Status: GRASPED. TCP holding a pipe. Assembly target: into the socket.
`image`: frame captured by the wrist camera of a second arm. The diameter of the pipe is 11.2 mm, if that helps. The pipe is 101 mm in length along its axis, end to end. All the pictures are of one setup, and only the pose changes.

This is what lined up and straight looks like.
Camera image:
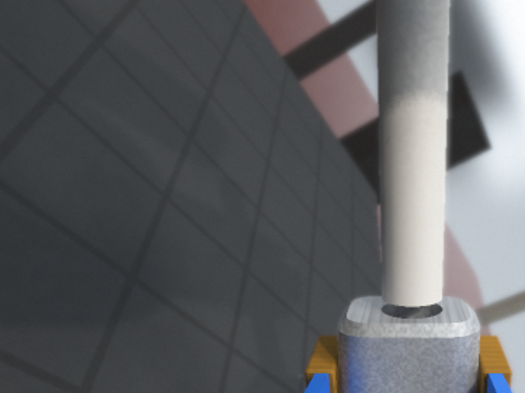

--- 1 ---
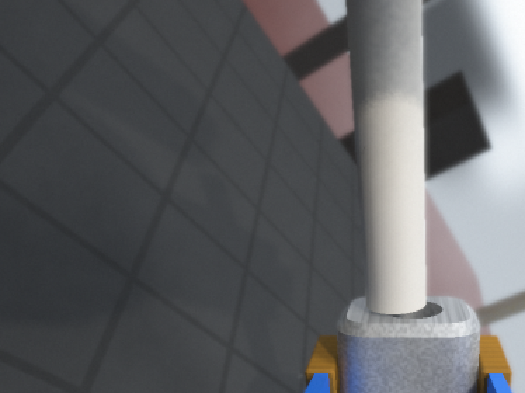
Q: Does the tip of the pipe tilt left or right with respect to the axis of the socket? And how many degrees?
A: Right, 2 deg
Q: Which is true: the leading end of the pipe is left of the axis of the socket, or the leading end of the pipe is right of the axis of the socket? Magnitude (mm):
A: Left, 3.0 mm
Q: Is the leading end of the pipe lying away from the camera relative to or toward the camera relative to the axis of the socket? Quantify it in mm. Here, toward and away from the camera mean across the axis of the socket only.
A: Toward, 0.1 mm
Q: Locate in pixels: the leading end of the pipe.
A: (396, 303)

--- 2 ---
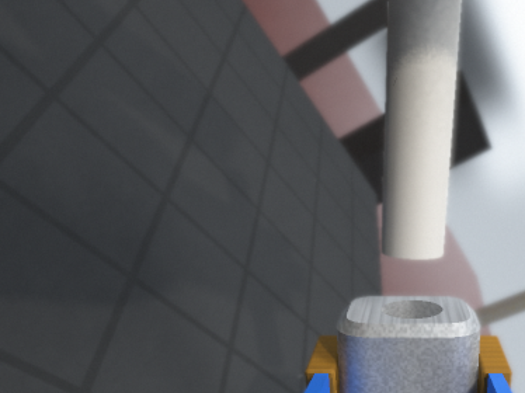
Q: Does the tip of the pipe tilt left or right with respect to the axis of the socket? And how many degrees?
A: Left, 3 deg
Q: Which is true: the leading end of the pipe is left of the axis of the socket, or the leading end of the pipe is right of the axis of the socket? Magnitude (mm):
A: 0.0 mm
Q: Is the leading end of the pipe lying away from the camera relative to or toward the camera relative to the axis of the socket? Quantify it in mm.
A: 0.0 mm
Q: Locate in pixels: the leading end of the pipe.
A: (412, 253)

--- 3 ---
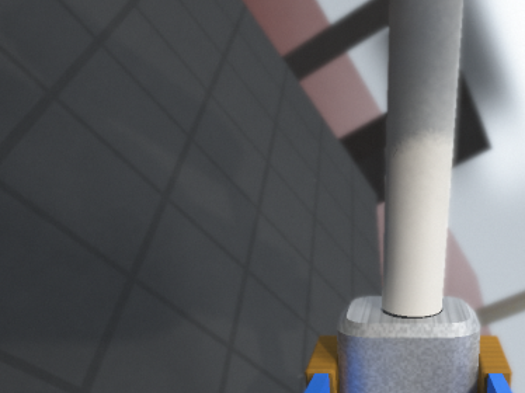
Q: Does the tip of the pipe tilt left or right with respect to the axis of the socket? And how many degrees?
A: Left, 2 deg
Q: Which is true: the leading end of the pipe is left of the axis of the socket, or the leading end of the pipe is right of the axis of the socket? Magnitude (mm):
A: 0.0 mm
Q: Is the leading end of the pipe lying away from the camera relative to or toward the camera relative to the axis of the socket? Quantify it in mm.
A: Away, 0.1 mm
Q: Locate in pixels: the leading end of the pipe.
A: (411, 306)

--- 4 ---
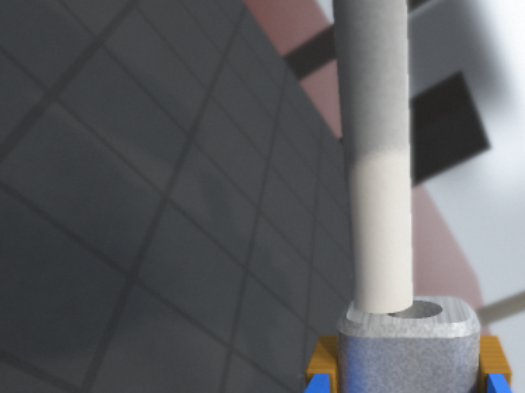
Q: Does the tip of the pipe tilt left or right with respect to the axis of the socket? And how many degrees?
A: Right, 1 deg
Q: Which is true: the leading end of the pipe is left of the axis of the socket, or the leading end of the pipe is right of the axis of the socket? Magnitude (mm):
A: Left, 5.4 mm
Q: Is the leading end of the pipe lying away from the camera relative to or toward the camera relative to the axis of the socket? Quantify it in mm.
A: Away, 2.3 mm
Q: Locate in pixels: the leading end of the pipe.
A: (383, 302)

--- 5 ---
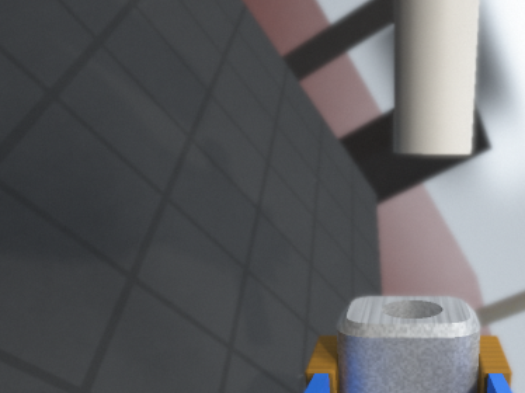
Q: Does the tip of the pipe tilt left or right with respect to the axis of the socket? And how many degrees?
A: Left, 1 deg
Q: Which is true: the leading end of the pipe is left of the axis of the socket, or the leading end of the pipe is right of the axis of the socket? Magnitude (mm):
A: Right, 3.1 mm
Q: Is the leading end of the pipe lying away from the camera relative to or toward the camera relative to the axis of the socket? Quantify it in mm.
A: Toward, 11.0 mm
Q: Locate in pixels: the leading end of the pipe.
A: (432, 153)

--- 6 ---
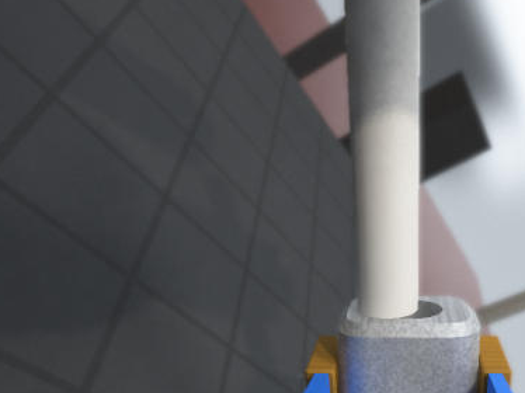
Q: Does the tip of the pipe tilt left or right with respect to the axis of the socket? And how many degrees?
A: 0 deg
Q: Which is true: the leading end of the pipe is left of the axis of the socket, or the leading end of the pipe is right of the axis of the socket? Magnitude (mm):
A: Left, 4.5 mm
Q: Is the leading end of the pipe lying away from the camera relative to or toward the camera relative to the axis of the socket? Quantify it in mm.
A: Toward, 0.4 mm
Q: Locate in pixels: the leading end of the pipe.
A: (387, 307)
